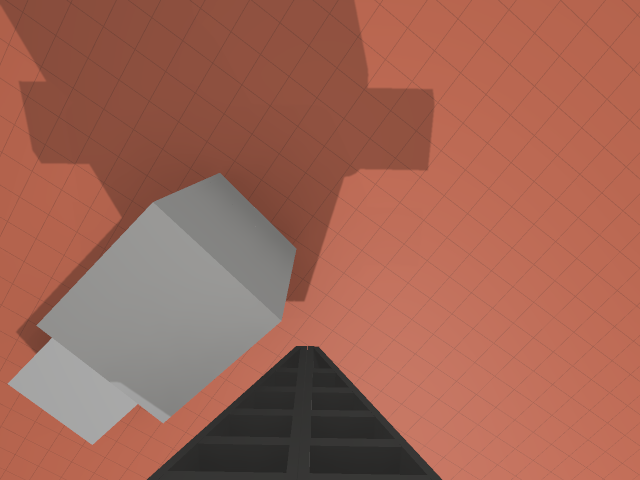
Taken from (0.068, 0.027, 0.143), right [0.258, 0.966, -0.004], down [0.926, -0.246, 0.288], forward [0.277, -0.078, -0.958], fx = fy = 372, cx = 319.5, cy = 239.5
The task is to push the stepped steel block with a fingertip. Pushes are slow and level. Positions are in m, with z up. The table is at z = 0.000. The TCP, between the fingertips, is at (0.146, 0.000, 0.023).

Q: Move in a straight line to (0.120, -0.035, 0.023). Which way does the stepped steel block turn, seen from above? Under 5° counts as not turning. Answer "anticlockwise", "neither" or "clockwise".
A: neither
